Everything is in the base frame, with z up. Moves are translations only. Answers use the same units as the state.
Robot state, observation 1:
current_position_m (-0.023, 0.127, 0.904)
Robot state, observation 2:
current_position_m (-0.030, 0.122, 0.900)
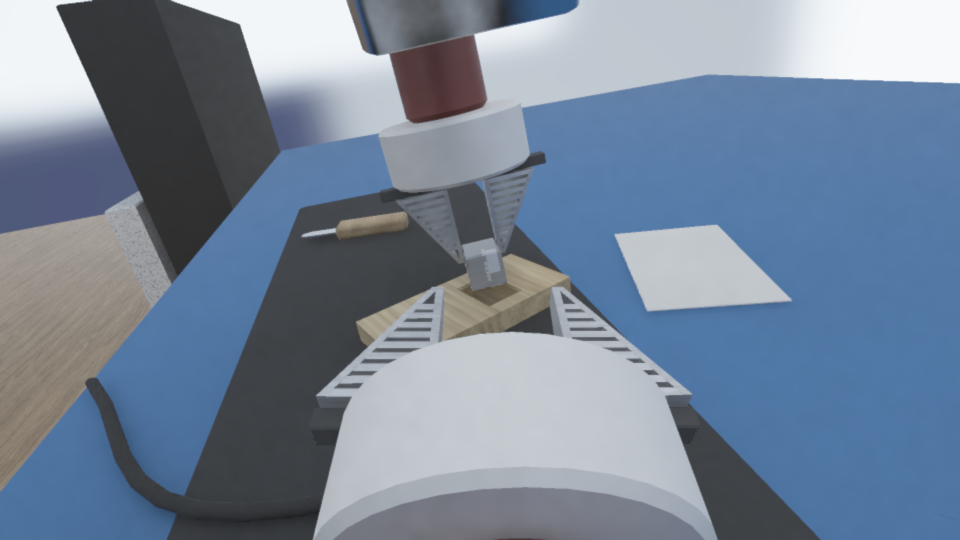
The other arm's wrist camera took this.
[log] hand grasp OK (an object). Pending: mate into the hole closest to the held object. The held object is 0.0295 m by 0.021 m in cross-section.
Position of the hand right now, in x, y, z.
(-0.030, 0.122, 0.900)

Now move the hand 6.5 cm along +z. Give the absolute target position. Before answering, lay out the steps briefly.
Now at (-0.030, 0.122, 0.900)
Move by (0.000, 0.000, 0.065)
x: -0.030 + 0.000 = -0.030
y: 0.122 + 0.000 = 0.122
z: 0.900 + 0.065 = 0.965
Final answer: (-0.030, 0.122, 0.965)
